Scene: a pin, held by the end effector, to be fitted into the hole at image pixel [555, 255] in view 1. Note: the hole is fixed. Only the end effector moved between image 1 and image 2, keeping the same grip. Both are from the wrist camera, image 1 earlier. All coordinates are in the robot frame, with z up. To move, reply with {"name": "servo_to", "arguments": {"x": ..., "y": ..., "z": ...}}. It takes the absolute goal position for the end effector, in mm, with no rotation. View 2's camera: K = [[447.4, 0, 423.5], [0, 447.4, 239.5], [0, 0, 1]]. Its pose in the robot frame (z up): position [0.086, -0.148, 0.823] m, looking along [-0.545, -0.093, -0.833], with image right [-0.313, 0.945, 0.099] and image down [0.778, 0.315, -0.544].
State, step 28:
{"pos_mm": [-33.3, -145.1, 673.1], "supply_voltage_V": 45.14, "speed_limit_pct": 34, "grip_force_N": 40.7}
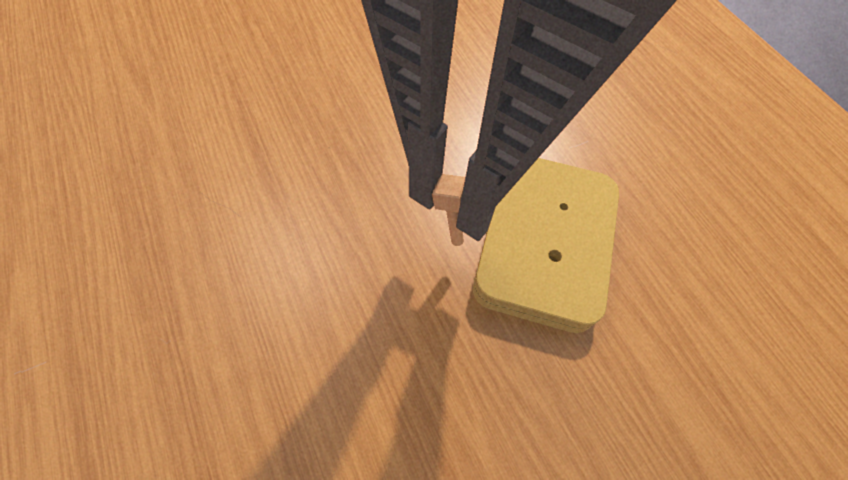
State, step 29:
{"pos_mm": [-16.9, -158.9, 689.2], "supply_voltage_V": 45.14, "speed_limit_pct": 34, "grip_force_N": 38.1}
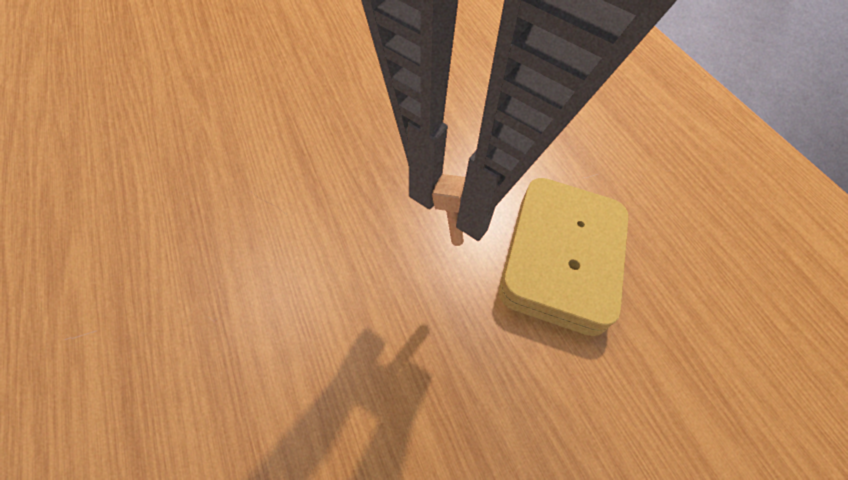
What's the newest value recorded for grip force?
38.1 N

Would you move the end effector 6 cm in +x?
{"name": "servo_to", "arguments": {"x": 43.1, "y": -158.9, "z": 689.2}}
